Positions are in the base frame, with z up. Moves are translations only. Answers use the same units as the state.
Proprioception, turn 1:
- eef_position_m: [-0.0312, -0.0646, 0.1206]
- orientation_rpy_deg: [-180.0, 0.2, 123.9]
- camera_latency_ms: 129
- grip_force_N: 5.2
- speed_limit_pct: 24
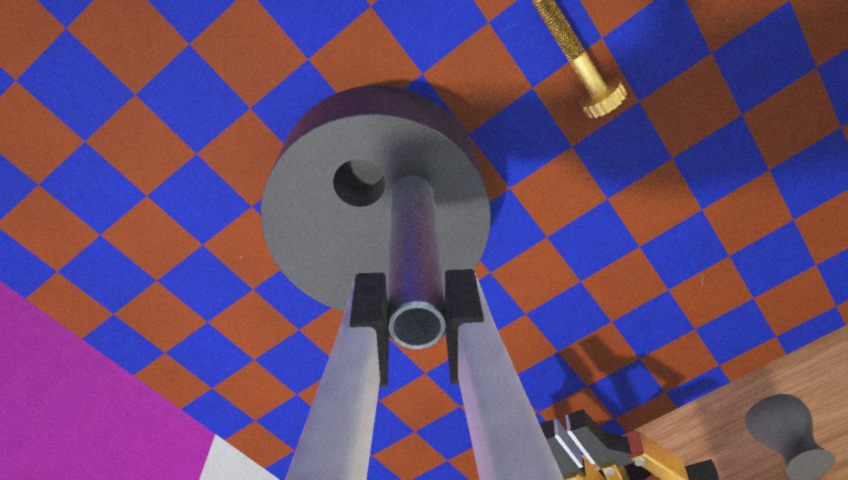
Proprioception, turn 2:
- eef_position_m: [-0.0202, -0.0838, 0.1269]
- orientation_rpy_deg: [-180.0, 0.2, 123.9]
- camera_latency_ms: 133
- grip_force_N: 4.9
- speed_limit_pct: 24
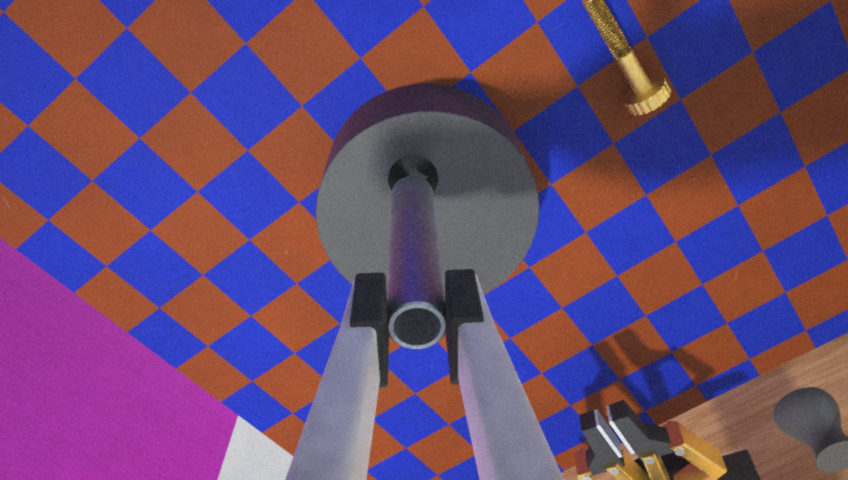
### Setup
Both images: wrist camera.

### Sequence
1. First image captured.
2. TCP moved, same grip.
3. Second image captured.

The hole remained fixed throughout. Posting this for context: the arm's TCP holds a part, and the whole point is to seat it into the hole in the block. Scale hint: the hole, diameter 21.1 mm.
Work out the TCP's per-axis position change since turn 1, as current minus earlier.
[0.0110, -0.0192, 0.0063]

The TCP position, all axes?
[-0.0202, -0.0838, 0.1269]
